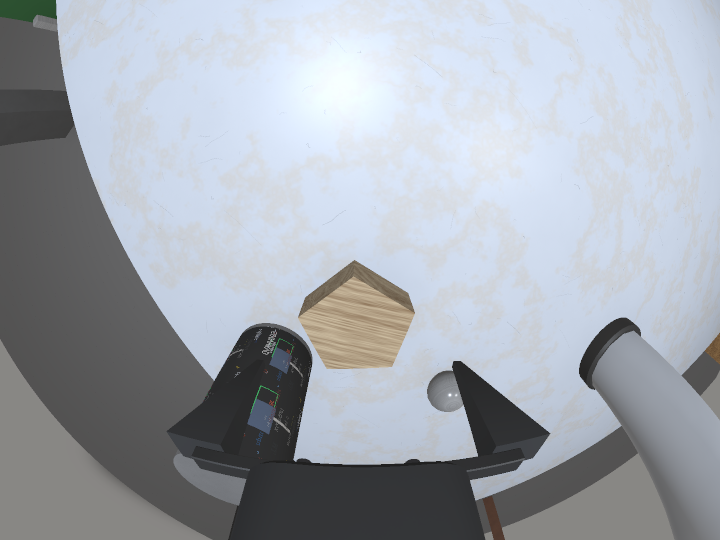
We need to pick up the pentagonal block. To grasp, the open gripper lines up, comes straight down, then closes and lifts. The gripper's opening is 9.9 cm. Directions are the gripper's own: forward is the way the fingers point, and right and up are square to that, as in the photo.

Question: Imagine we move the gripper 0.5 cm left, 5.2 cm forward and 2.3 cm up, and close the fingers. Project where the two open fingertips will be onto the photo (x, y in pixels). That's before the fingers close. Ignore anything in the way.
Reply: [275, 282] and [429, 283]

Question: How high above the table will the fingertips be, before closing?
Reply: 2.0 cm

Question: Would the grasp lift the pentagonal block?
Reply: No

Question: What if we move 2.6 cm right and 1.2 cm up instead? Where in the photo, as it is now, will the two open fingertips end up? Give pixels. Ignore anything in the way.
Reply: [311, 347] and [501, 342]

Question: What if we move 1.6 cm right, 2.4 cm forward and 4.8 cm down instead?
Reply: [308, 394] and [452, 391]
